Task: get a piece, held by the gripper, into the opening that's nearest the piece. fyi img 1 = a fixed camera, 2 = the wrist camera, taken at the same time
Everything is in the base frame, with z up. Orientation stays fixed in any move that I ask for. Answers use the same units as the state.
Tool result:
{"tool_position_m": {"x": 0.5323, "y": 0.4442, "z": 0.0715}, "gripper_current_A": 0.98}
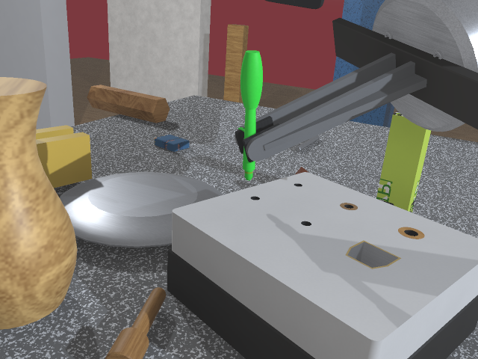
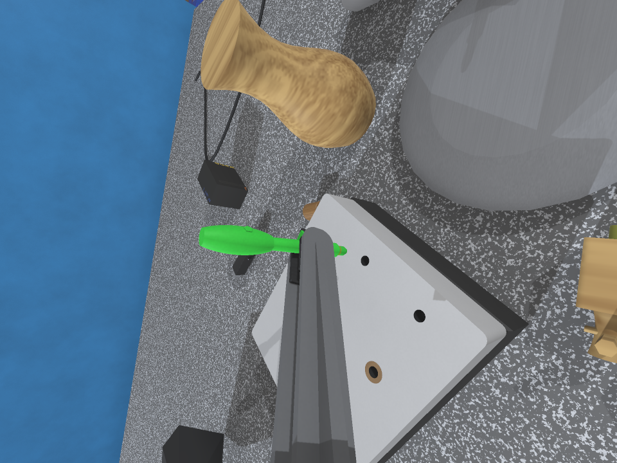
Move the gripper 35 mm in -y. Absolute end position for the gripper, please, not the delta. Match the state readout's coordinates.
{"x": 0.5323, "y": 0.4092, "z": 0.0715}
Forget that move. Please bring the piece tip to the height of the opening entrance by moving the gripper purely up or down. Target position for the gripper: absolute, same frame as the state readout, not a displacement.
{"x": 0.5323, "y": 0.4442, "z": 0.0611}
